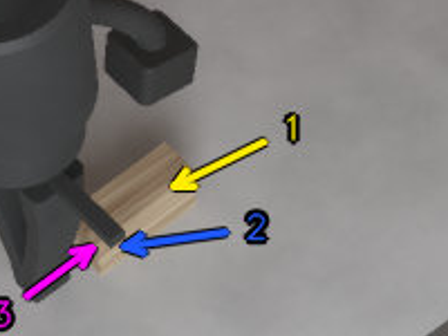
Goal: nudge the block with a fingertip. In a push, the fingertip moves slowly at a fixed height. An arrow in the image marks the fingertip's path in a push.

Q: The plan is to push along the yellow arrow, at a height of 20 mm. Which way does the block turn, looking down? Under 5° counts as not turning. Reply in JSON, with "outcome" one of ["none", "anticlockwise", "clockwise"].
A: {"outcome": "none"}
